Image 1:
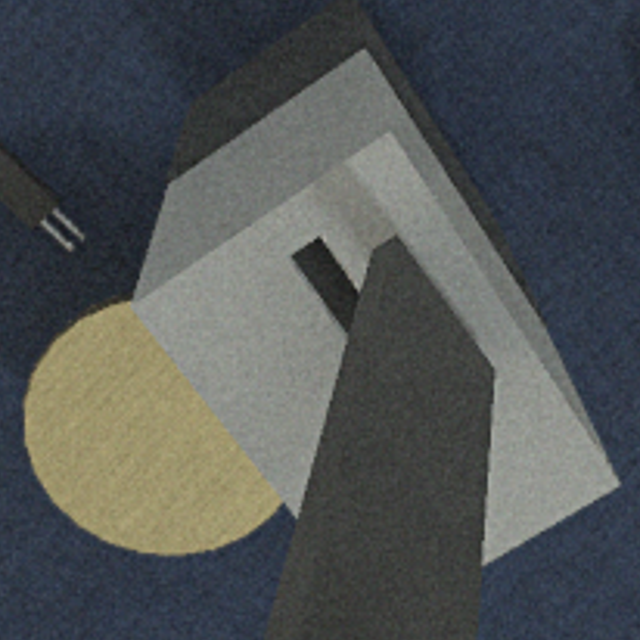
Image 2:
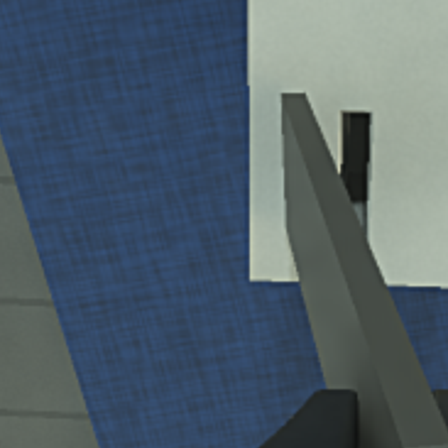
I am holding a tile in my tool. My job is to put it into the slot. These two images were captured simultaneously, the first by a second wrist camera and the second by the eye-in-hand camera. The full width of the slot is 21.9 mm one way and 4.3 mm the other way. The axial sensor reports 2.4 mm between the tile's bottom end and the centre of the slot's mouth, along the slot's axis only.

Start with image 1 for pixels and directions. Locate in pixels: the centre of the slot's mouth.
(355, 318)

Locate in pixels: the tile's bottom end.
(435, 310)

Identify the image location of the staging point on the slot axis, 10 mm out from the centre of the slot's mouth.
(359, 347)

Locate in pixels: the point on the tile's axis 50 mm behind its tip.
(397, 539)

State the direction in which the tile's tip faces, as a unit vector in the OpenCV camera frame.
[0.12, -0.52, 0.84]

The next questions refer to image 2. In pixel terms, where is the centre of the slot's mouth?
(354, 182)

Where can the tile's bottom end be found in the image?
(295, 161)

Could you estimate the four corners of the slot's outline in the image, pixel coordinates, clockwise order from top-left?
(341, 112), (370, 113), (366, 249), (338, 248)

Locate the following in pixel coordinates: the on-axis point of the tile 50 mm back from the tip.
(341, 303)

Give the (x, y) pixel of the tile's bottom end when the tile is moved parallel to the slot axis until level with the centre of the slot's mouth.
(296, 156)

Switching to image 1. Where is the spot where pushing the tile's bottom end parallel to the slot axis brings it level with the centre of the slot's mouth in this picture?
(433, 303)

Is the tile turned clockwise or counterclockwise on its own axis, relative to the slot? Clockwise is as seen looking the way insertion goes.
Counterclockwise

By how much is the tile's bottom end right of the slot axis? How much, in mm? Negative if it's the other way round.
+9.7

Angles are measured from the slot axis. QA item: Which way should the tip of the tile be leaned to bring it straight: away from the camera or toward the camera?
The tip should be leaned 3.5° away from the camera.

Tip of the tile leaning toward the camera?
Yes

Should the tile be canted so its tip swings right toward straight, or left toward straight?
Left

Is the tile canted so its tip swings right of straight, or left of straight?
Right
